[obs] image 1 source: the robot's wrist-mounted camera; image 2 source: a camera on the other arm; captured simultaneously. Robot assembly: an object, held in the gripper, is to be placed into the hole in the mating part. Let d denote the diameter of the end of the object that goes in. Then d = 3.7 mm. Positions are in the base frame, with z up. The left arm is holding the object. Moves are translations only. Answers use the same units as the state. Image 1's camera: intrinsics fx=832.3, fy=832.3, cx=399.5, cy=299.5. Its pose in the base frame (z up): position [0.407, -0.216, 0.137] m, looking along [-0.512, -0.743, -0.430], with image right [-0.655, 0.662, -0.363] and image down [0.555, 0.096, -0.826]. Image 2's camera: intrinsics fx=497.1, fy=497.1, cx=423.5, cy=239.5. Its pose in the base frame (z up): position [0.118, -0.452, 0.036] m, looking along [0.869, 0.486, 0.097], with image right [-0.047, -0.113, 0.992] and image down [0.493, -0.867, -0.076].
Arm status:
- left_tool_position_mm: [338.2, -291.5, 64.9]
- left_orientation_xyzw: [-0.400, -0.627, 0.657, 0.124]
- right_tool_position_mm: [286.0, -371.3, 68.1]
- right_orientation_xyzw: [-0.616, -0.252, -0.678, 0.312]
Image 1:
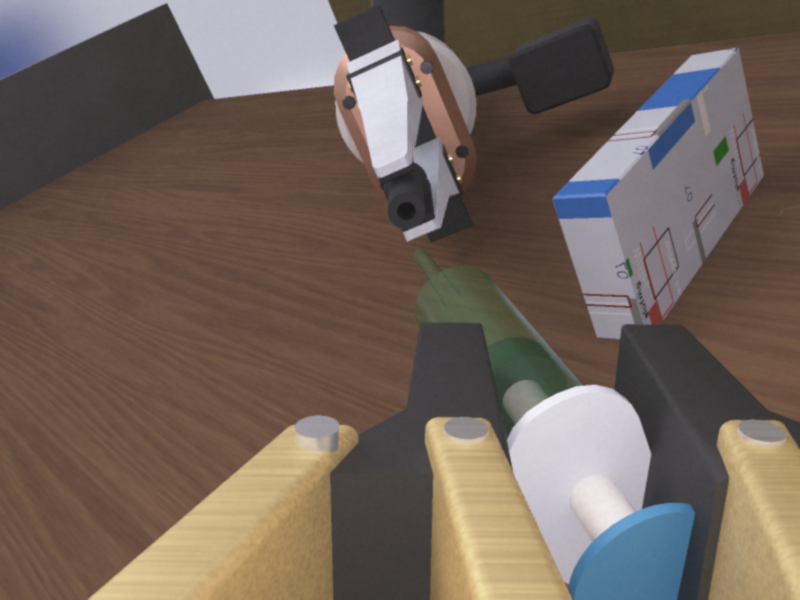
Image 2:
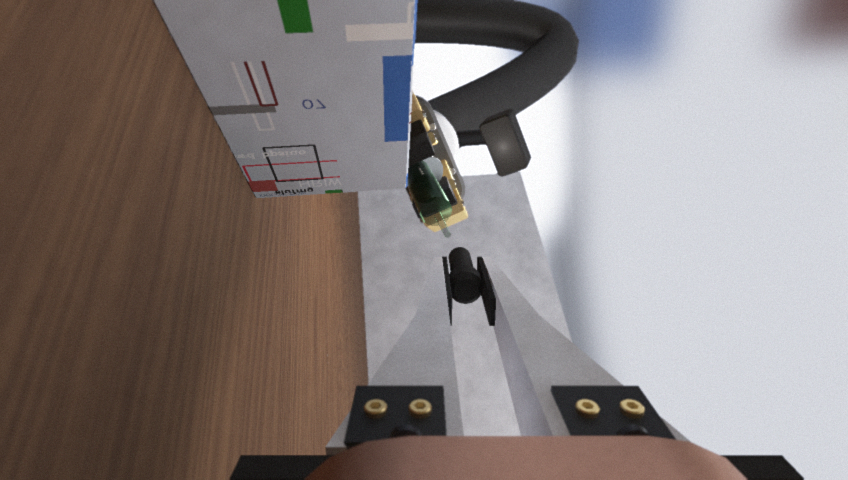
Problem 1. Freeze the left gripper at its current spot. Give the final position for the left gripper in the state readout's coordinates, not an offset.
[338.2, -291.5, 64.9]
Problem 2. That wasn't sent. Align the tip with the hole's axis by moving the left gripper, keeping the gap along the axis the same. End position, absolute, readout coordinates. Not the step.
[339.1, -292.9, 68.4]
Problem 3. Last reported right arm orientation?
[-0.616, -0.252, -0.678, 0.312]
